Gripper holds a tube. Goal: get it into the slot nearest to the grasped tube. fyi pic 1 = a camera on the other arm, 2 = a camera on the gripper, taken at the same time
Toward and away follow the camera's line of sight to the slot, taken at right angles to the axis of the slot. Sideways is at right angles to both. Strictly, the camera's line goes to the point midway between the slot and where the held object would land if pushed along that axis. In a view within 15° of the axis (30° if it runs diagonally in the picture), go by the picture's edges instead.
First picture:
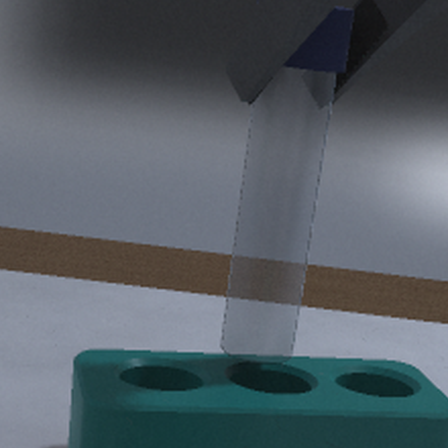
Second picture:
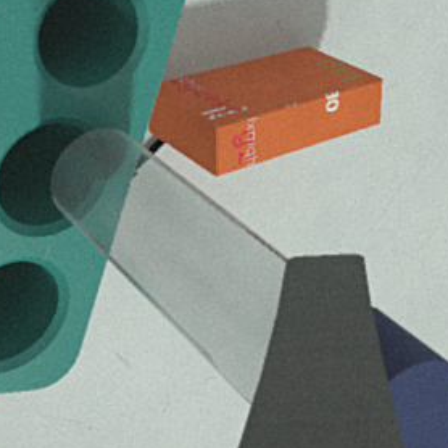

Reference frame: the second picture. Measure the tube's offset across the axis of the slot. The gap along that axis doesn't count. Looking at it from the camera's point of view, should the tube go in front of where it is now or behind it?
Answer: front
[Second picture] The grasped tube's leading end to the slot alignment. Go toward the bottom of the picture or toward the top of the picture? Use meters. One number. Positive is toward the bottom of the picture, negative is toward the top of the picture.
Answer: 0.0062
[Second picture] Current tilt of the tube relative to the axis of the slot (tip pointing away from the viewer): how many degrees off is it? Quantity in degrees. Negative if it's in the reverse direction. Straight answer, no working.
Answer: 1
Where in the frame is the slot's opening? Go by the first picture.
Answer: (271, 377)
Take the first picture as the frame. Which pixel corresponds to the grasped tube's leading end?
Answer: (256, 353)
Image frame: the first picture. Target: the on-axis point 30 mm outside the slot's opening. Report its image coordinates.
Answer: (285, 270)
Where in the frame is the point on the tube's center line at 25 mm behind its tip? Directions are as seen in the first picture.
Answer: (268, 265)
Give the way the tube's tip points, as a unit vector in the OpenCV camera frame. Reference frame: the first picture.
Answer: [-0.14, 0.93, 0.35]
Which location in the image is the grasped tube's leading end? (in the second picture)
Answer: (95, 172)
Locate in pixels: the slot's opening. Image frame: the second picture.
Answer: (52, 177)
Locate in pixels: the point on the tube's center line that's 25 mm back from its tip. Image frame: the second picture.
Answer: (154, 225)
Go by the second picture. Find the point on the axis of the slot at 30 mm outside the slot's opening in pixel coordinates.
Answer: (122, 240)
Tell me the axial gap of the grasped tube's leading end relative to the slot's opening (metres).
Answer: 0.0046 m
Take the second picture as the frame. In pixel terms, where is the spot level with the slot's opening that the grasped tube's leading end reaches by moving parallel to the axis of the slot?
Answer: (85, 164)
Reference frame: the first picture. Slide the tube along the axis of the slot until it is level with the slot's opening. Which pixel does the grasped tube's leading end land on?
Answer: (254, 368)
